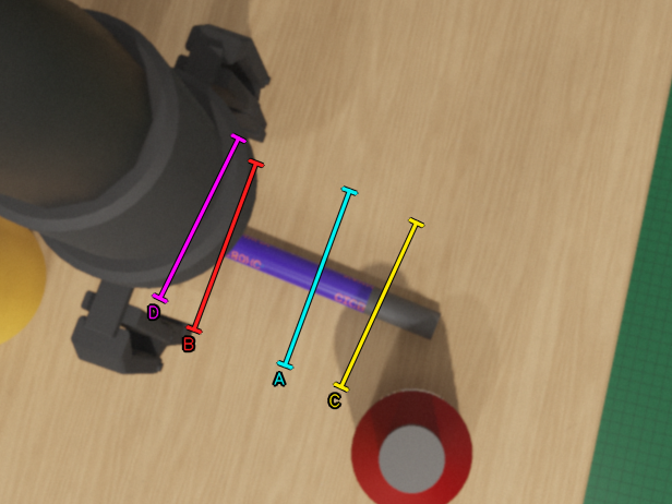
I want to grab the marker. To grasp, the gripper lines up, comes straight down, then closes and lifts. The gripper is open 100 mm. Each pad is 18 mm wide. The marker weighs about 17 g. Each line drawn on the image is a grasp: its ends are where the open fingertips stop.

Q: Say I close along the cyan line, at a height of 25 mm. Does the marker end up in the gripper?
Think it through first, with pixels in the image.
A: Open fingertips: [285, 365] and [349, 190]
Way in: clear.
Between the pads: nothing. They close 9 mm short of it.
Answer: No
